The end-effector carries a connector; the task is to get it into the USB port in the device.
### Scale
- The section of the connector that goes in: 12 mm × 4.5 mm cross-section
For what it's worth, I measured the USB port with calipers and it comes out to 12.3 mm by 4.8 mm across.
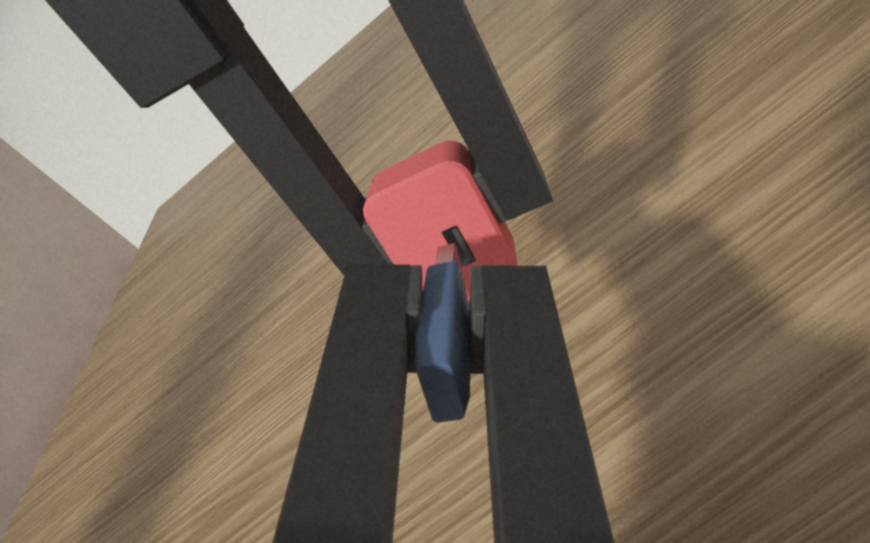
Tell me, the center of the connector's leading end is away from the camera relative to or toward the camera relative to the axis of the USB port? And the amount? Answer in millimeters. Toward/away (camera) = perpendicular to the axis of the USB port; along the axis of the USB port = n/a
toward, 3.9 mm

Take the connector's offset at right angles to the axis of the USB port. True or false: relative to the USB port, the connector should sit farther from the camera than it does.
True

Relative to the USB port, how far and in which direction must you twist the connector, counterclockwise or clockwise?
Twist it 13.2° counterclockwise.

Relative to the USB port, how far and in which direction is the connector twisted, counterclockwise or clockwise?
It's twisted 13.2° clockwise.

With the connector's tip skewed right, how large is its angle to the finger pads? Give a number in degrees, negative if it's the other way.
2.5

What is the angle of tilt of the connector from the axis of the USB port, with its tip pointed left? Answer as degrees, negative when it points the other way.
-1.8

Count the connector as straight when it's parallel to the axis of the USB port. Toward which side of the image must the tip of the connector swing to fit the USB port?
Left

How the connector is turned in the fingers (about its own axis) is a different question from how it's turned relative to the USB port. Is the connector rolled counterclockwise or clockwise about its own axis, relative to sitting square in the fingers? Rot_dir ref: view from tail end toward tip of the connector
counterclockwise

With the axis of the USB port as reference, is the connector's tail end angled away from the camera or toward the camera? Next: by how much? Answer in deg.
toward, 1.9°

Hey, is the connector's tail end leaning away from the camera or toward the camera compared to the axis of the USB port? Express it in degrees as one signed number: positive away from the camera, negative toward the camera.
-1.9

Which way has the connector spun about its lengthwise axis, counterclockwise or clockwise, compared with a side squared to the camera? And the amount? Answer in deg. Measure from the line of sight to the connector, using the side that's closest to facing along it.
counterclockwise, 17.5°

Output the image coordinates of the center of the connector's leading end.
(451, 266)

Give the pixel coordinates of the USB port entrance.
(459, 246)

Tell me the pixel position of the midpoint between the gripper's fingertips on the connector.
(446, 294)

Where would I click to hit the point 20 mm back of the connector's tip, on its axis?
(448, 312)

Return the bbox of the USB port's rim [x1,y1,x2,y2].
[440, 224, 477, 267]

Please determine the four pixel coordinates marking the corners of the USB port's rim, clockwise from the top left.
(440, 231), (457, 224), (477, 260), (461, 267)

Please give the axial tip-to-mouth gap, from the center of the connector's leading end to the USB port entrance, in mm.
16.6 mm

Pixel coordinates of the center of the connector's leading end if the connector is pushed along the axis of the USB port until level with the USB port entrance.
(452, 233)
